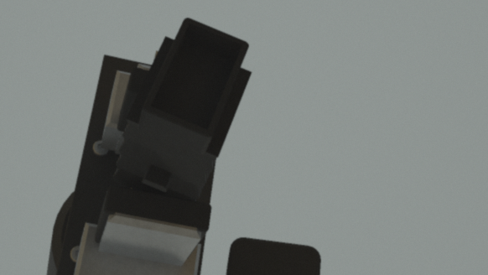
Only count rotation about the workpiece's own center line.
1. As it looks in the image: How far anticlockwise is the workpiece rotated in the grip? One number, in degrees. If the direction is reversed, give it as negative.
-12.9
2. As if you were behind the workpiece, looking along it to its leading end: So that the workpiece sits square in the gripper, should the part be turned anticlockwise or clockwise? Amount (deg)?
clockwise, 12.9°
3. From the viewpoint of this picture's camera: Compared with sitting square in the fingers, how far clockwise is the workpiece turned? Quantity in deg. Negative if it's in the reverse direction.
+12.9
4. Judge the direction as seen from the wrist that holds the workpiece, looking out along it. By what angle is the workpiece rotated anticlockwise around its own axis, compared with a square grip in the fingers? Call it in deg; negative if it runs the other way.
+12.9
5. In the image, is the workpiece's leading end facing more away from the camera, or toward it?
toward
